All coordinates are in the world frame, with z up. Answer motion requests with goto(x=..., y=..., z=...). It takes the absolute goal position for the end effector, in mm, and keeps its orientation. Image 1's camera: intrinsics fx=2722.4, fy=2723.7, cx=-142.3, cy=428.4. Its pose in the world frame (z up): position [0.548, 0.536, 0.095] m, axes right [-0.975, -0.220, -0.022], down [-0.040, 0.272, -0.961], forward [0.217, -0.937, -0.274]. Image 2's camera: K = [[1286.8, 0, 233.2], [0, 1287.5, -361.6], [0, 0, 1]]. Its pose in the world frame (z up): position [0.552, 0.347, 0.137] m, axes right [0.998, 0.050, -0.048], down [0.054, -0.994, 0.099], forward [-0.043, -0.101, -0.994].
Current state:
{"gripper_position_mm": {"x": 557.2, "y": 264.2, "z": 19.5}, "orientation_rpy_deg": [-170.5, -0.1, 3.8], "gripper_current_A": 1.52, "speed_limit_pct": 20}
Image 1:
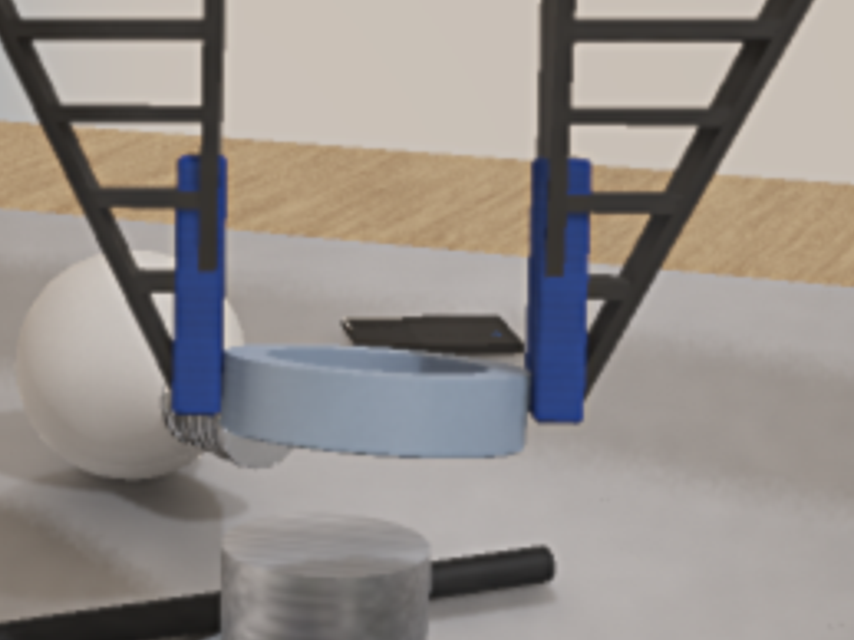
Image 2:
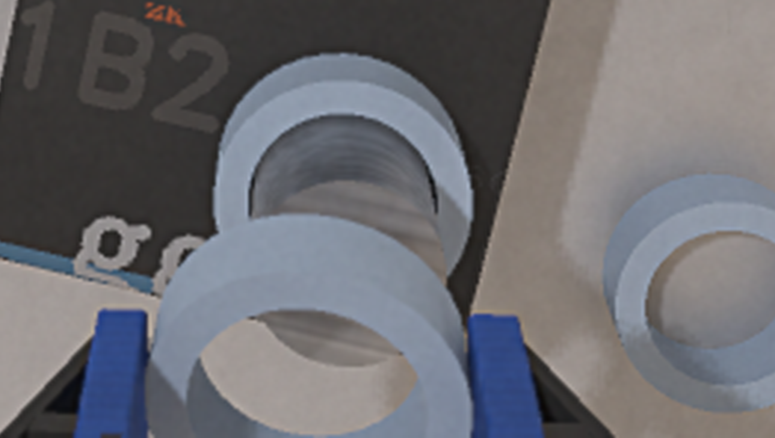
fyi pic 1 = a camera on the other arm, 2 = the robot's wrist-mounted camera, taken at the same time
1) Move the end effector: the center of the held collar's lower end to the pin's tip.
goto(x=561.4, y=264.5, z=7.9)

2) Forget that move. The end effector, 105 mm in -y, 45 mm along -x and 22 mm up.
goto(x=512.2, y=159.2, z=41.5)
